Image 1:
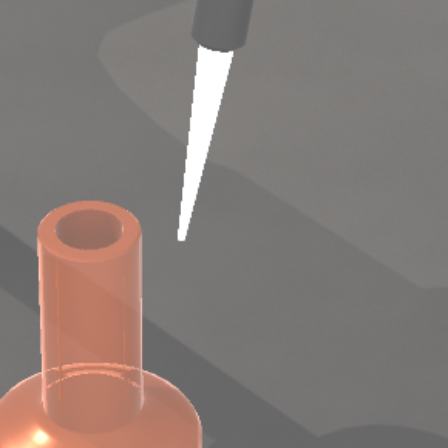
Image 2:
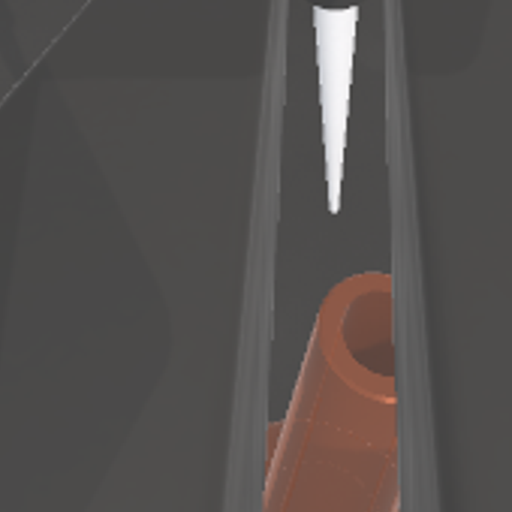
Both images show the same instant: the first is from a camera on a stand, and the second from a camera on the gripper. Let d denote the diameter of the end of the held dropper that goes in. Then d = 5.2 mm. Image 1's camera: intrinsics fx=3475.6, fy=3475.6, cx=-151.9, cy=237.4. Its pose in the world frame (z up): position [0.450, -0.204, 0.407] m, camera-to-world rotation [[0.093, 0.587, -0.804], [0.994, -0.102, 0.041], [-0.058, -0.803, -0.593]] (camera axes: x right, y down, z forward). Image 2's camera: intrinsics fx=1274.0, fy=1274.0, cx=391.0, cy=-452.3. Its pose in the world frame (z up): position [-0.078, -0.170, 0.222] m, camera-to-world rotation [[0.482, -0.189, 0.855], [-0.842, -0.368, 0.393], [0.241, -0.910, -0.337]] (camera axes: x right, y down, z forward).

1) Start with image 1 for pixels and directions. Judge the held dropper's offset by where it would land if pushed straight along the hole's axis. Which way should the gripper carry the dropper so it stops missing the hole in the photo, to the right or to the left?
It should carry it to the left.
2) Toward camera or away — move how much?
6 mm away from the camera.
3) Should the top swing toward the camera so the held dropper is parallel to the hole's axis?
yes
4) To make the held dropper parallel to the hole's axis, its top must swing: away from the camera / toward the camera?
toward
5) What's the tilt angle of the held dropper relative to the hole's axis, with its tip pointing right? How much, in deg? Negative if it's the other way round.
-9
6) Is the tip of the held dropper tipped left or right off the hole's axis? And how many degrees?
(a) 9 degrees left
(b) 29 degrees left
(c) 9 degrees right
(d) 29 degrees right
a
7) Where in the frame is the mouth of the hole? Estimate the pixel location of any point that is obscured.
(89, 229)
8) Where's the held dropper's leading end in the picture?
(181, 239)
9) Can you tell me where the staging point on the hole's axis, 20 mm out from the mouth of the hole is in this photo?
(86, 121)
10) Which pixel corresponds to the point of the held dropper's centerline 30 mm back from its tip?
(214, 59)
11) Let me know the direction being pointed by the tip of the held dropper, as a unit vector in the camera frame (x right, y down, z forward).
[-0.12, 0.87, 0.48]
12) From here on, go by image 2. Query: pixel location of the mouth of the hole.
(385, 332)
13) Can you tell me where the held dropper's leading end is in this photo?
(333, 208)
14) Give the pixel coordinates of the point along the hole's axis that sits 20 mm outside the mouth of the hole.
(430, 202)
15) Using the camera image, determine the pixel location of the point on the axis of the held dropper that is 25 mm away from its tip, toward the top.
(335, 46)
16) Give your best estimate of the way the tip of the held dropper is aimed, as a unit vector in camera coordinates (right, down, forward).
[-0.02, 0.93, 0.36]
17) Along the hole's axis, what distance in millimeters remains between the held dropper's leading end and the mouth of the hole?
2 mm
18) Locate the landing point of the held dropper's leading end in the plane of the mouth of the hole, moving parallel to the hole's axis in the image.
(329, 222)
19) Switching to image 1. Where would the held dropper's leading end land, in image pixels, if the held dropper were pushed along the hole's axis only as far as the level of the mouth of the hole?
(181, 251)
